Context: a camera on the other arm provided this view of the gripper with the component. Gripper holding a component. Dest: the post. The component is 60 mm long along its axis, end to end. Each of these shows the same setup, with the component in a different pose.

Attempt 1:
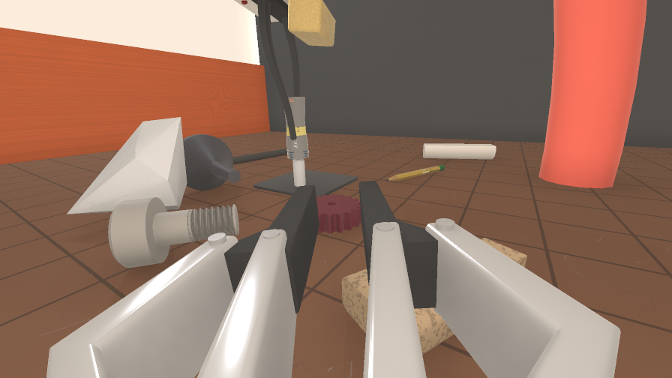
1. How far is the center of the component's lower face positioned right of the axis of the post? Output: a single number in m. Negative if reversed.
0.0000
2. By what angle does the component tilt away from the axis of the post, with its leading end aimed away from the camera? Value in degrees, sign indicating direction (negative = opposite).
0
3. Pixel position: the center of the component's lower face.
(298, 157)
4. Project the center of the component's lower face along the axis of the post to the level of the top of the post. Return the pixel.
(298, 158)

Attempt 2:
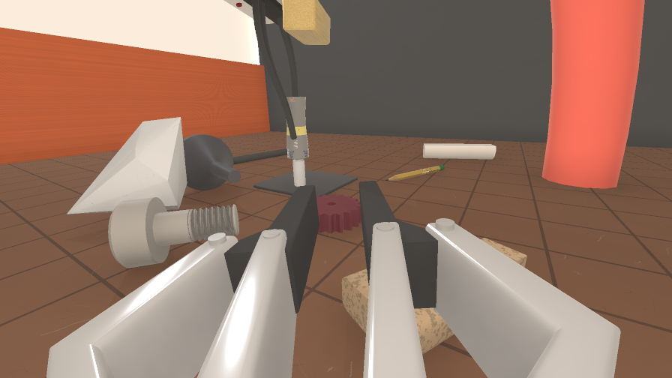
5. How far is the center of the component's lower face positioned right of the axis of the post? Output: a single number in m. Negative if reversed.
0.0000
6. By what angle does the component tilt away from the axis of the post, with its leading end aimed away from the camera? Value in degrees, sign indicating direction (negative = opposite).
0
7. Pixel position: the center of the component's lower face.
(298, 157)
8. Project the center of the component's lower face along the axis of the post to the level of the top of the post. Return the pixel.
(298, 158)

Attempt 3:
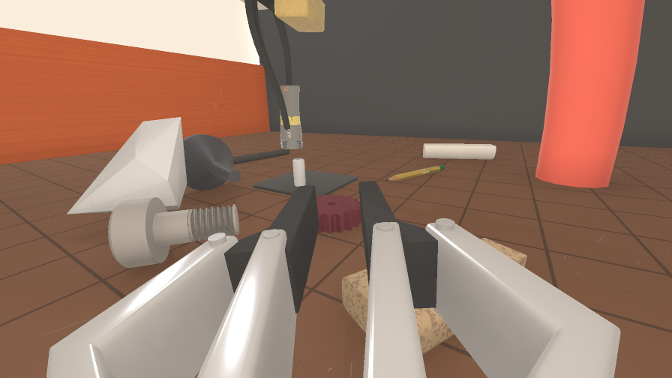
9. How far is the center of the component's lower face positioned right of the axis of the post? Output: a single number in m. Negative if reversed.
-0.0058
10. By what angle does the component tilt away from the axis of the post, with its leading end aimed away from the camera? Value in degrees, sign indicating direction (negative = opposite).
2
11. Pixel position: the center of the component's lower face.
(292, 147)
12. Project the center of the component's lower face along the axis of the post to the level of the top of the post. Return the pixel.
(292, 158)

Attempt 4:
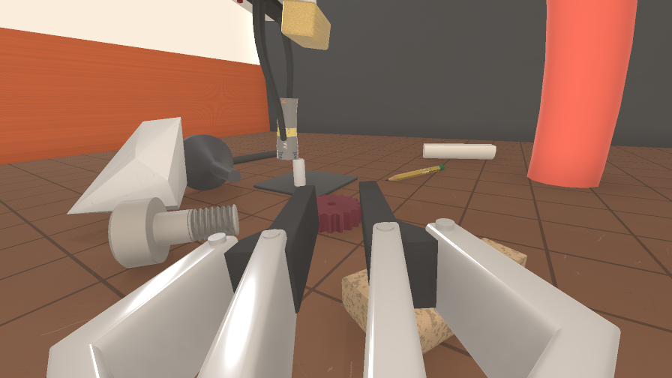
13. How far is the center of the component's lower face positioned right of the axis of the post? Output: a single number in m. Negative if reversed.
-0.0112
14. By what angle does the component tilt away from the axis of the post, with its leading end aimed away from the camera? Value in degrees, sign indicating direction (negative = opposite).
1
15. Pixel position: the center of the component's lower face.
(287, 158)
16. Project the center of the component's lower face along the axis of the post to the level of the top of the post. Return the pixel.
(287, 158)

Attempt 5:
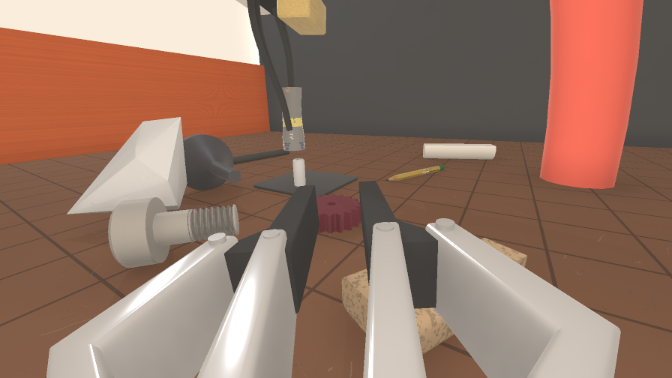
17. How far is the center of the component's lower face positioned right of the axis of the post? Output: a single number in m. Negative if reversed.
-0.0035
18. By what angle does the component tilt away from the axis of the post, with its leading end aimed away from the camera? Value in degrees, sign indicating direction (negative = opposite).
0
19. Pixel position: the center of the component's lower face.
(294, 149)
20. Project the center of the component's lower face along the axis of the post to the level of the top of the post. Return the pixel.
(295, 159)
